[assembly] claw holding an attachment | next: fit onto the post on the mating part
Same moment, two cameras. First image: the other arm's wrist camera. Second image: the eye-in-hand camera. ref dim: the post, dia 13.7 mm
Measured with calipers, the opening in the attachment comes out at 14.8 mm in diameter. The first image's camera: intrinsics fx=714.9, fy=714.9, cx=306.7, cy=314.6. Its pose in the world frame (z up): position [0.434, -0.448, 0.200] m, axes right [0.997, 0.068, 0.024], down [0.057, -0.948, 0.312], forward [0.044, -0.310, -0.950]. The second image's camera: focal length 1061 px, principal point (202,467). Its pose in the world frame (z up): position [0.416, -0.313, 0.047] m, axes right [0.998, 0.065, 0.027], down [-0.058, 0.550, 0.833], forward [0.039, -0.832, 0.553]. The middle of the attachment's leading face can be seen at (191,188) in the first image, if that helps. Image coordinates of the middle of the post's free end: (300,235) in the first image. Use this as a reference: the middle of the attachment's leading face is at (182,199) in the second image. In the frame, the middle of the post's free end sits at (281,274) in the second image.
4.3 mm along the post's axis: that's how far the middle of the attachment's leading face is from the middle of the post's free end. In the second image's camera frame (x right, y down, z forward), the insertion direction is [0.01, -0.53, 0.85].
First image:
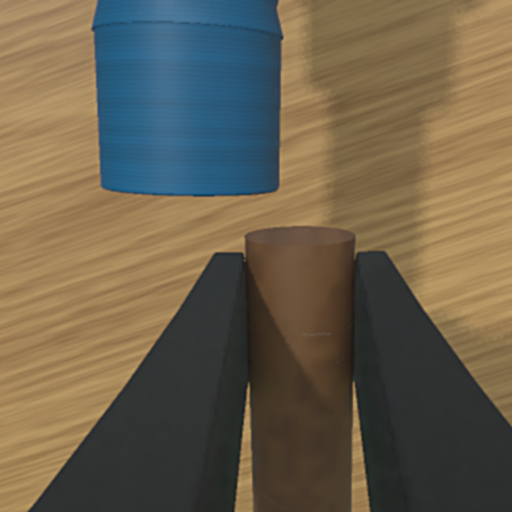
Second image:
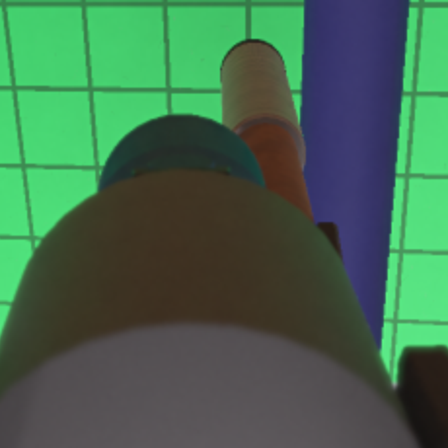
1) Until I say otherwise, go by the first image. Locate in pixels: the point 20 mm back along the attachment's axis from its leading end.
(189,34)
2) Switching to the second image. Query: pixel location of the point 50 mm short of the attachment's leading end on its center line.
(185,334)
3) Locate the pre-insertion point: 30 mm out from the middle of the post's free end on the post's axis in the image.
(293,360)
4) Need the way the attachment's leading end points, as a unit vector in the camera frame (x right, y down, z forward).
[-0.02, -0.50, 0.87]
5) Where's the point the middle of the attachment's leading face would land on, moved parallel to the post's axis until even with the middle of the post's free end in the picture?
(182,190)
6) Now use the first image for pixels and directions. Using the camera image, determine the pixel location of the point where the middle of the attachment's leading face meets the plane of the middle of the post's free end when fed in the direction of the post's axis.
(193,218)
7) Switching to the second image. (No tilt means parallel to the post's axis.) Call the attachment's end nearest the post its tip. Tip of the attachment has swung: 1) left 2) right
1
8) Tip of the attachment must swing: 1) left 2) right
2
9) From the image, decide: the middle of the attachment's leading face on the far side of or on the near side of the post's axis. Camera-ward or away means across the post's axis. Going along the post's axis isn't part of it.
near side
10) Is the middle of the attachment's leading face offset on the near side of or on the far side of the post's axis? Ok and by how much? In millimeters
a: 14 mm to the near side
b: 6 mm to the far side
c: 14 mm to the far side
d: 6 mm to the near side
a
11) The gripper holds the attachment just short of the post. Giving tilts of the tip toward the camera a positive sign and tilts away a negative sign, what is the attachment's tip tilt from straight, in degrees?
-2°
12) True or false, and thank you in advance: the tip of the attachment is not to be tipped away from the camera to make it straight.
True
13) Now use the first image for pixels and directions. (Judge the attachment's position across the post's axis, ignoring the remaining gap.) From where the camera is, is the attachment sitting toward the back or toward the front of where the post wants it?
back
